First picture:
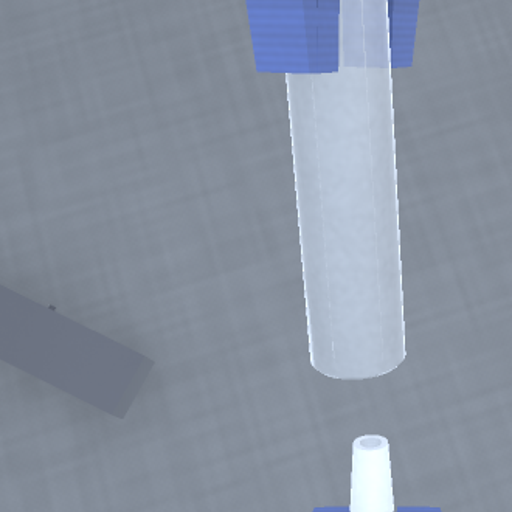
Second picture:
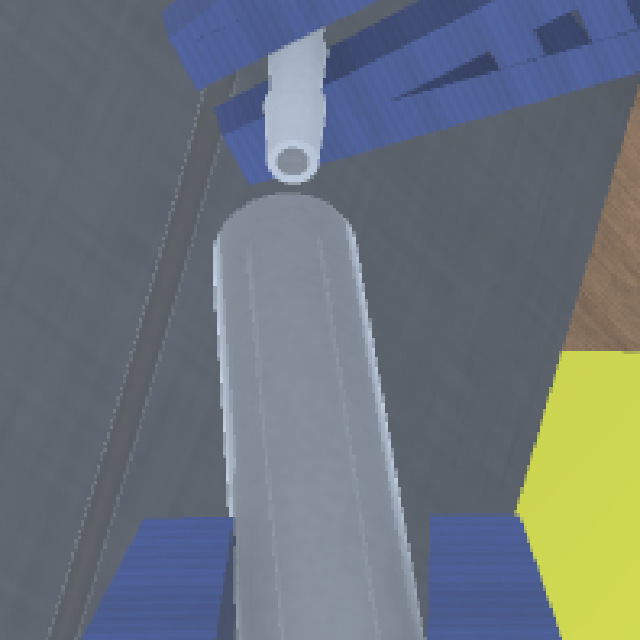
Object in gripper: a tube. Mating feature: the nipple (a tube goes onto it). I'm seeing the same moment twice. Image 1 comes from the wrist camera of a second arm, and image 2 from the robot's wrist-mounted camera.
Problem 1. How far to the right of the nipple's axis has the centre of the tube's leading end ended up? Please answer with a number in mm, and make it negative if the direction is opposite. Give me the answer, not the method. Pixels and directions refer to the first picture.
-1.0
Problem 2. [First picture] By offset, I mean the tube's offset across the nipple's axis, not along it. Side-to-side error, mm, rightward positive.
-1.0 mm
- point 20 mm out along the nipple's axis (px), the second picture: (284, 354)
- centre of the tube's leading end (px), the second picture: (284, 251)
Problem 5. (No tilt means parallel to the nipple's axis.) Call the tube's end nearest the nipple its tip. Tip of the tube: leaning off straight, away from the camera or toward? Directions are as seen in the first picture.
Away
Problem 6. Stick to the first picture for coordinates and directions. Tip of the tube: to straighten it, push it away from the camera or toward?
Toward
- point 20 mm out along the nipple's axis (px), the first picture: (366, 238)
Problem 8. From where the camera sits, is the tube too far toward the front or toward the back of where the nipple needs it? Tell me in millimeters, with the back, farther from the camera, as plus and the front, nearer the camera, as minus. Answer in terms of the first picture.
+0.9 mm
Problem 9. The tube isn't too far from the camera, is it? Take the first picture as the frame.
Yes, it is.
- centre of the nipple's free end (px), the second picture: (292, 162)
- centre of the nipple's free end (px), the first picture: (370, 442)
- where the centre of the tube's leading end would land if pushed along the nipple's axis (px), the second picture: (287, 179)
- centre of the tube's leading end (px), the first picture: (358, 358)
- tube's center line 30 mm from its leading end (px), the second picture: (326, 600)
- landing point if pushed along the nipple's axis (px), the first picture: (360, 438)
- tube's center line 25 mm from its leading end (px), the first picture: (340, 95)
